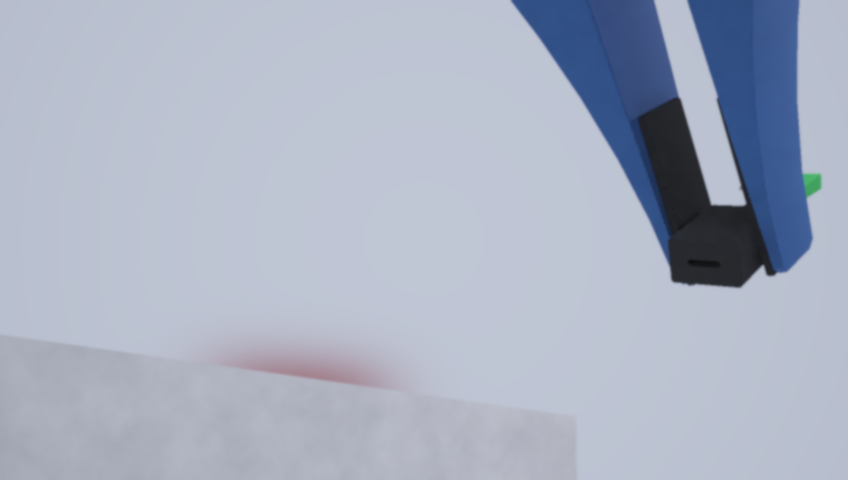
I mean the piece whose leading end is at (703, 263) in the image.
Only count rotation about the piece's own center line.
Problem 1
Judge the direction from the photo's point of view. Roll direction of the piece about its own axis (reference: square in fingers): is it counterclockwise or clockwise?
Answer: Clockwise
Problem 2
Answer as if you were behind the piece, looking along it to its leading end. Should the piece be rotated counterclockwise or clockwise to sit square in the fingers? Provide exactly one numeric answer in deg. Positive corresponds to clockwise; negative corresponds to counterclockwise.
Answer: 12
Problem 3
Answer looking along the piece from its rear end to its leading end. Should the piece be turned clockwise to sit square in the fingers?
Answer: Yes
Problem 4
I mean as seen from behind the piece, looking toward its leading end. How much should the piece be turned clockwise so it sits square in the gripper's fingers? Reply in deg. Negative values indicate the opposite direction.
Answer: 12
